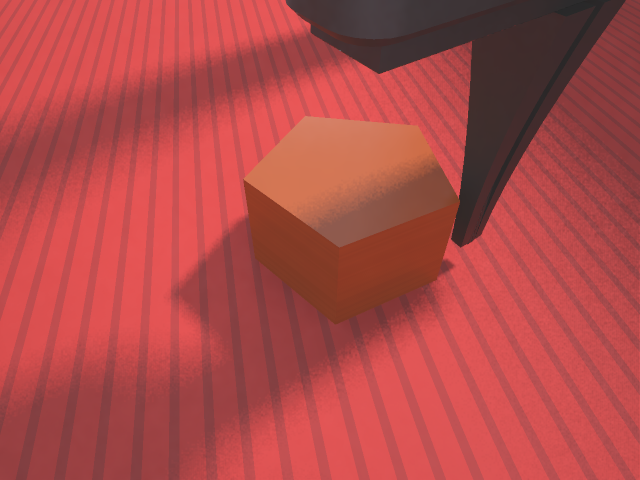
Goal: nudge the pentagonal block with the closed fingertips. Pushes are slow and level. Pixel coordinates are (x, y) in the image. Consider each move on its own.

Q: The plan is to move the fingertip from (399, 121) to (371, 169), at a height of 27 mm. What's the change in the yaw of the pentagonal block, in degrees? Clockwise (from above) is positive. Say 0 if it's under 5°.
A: 0

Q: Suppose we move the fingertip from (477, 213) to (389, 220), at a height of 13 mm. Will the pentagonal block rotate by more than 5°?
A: No

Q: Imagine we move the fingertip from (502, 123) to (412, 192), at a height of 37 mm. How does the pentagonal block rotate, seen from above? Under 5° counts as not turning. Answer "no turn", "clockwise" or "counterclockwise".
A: clockwise

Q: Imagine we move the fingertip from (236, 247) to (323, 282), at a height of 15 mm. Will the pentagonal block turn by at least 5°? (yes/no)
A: yes

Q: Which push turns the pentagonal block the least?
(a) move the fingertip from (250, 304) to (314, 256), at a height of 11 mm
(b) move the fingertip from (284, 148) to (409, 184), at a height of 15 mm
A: (a)

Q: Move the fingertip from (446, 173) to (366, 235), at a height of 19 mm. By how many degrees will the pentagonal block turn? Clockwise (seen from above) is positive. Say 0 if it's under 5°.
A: 20

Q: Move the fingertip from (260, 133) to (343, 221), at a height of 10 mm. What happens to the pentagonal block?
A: It slides, and turns clockwise by about 5° (seen from above).

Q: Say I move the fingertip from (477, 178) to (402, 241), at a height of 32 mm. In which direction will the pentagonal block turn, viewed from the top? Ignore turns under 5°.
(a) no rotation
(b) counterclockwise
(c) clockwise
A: c
